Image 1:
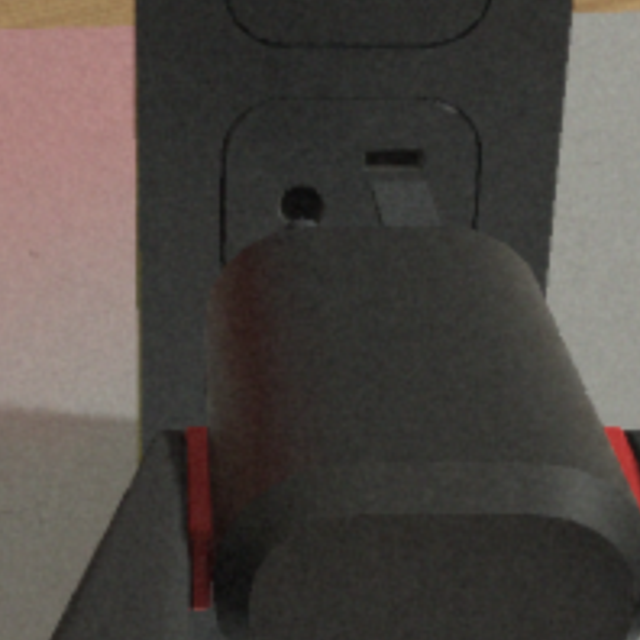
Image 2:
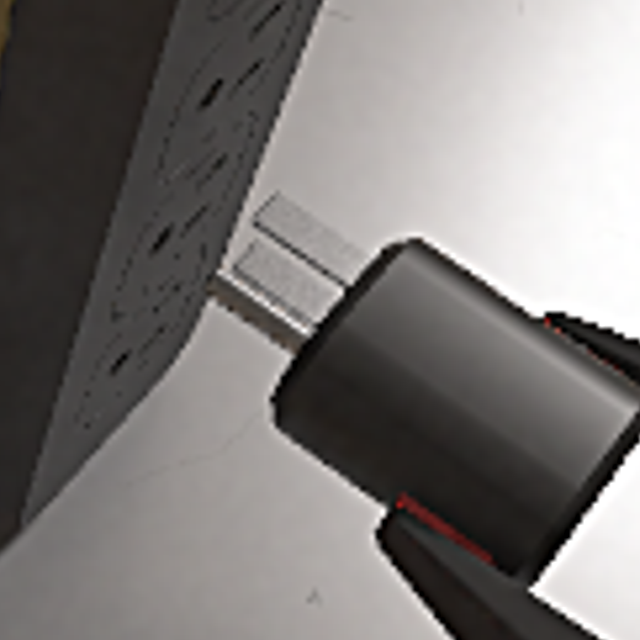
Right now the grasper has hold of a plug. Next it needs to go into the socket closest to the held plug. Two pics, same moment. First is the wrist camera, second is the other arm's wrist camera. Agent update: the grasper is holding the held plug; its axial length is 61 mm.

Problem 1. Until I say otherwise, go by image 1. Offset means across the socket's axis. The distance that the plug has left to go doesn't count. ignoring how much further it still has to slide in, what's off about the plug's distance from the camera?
it's too close
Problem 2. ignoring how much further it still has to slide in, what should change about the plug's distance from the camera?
make it farther
